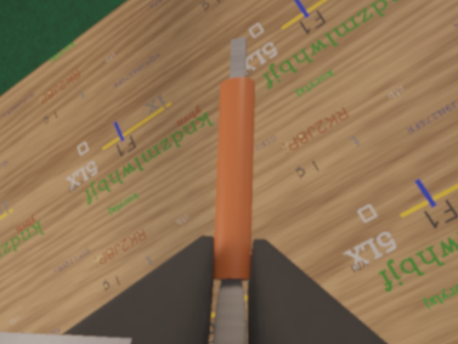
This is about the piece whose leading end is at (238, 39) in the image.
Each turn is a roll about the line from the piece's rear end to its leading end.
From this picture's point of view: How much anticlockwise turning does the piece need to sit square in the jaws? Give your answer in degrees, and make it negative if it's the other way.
-19.5

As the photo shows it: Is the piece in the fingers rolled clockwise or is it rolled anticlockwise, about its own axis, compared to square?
Anticlockwise
